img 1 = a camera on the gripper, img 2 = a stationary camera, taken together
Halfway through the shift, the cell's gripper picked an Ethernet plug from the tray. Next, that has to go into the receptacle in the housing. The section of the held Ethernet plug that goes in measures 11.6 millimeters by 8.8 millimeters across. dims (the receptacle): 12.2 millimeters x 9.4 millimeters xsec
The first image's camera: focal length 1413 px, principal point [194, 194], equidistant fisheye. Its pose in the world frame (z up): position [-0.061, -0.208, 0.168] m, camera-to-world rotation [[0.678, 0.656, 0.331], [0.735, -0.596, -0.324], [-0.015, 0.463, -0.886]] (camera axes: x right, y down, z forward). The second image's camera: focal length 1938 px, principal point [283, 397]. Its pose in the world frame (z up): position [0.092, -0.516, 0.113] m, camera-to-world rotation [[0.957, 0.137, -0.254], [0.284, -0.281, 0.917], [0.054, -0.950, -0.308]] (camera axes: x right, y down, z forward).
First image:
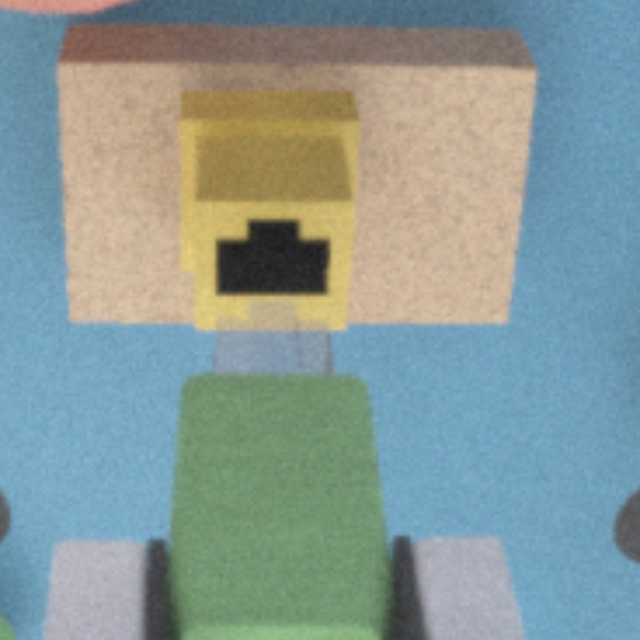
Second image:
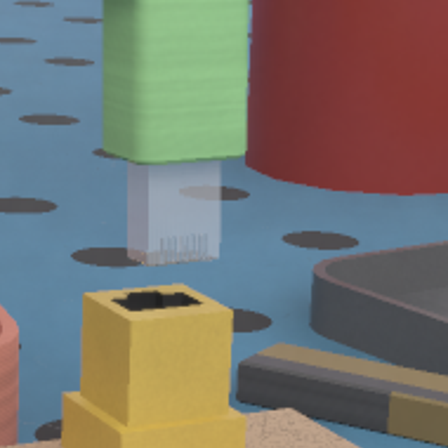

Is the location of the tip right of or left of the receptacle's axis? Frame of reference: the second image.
right

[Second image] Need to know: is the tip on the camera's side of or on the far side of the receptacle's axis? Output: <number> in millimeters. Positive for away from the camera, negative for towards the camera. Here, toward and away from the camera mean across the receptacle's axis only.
-4

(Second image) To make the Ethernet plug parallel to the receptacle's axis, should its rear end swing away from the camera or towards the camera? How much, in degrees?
towards, 1°

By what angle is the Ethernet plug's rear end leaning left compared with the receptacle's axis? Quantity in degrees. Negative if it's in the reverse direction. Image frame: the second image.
+2

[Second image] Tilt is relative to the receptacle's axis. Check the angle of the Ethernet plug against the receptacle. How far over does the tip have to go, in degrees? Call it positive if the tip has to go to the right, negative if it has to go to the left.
-2°
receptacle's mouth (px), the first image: [272, 267]
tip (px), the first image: [271, 345]
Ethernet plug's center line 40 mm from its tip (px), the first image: [277, 605]
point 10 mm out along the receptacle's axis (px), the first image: [275, 317]
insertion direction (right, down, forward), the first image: [0.02, -0.46, 0.89]
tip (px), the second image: [173, 258]
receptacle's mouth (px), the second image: [157, 301]
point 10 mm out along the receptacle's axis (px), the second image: [159, 235]
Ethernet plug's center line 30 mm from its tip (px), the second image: [174, 48]
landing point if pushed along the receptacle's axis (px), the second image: [171, 310]
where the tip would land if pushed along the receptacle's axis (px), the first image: [269, 306]
